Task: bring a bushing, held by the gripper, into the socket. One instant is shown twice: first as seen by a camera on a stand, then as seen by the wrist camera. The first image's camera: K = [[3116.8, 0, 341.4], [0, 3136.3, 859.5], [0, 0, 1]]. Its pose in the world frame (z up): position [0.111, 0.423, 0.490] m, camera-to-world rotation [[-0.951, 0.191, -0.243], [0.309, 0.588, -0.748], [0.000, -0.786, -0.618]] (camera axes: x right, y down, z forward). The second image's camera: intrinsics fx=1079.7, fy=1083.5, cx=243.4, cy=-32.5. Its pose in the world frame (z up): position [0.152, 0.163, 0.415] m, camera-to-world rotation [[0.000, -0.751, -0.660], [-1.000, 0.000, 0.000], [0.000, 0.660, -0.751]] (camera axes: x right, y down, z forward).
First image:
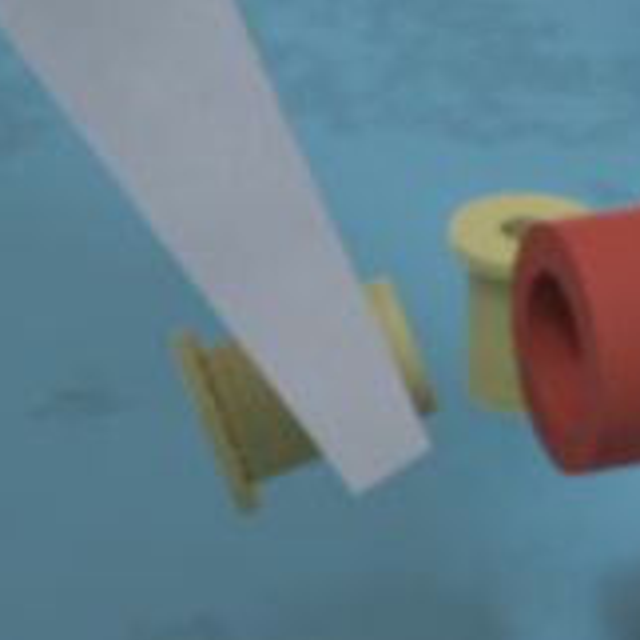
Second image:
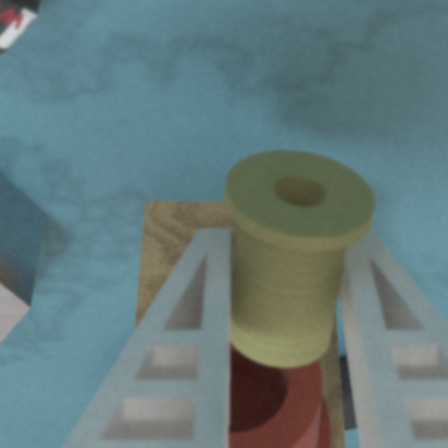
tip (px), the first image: (411, 343)
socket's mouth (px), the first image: (554, 350)
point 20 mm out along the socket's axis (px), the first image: (365, 380)
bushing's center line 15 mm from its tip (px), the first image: (273, 399)
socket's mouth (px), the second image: (234, 378)
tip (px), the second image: (277, 328)
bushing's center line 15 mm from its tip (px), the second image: (292, 238)
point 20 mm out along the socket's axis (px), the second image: (233, 302)
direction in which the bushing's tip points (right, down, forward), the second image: [-0.12, 0.92, 0.38]
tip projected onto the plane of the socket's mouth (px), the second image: (276, 377)
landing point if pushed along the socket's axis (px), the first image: (533, 324)
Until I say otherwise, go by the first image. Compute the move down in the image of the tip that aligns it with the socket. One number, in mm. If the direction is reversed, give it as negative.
3
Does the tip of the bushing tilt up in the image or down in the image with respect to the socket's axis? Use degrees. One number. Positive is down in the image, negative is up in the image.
-12.6
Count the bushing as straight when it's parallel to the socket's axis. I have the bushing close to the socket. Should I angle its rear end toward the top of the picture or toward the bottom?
Top
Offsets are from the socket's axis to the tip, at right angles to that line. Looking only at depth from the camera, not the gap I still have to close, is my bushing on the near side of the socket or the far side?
It's on the far side.
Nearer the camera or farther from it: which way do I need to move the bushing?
Nearer the camera.
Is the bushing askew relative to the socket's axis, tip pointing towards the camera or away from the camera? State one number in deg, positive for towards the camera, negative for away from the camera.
15.7
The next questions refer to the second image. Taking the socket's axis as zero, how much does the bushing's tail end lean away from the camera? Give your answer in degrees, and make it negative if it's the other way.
19.1
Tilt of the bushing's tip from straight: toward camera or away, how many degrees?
Toward, 19.1°
